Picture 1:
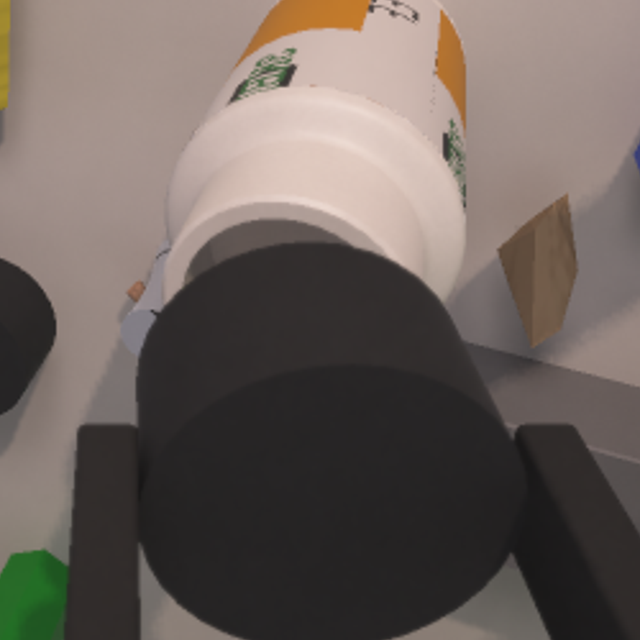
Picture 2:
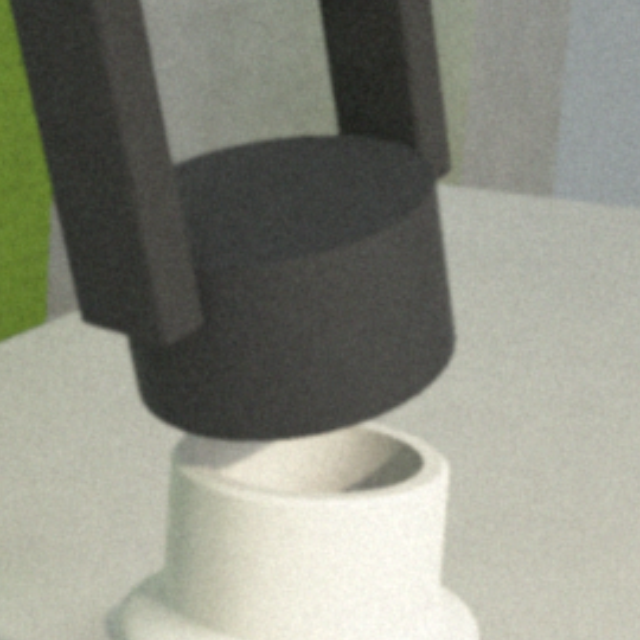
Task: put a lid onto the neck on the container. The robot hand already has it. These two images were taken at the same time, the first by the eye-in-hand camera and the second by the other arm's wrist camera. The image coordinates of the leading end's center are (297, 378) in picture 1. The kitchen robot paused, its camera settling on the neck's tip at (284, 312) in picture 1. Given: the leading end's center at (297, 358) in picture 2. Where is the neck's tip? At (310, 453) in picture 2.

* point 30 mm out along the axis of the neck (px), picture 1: (239, 464)
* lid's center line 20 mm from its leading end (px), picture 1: (327, 503)
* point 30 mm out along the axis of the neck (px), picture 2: (327, 223)
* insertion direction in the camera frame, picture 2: [-0.08, 0.98, 0.17]
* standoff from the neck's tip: 13 mm
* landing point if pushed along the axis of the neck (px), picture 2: (290, 459)
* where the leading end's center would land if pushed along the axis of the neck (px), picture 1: (311, 318)
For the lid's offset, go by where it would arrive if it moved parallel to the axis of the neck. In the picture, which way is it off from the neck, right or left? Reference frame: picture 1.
right
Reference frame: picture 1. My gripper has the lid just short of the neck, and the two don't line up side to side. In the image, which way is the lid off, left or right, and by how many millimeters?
Right, 4 mm
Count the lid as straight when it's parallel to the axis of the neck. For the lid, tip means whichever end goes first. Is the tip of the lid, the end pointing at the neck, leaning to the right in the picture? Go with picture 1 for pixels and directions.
No
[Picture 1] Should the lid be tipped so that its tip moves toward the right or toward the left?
Its tip should move toward the right.
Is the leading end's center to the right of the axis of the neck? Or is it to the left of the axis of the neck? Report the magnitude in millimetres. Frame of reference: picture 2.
left, 3 mm
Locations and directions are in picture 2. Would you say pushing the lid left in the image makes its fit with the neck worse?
Yes
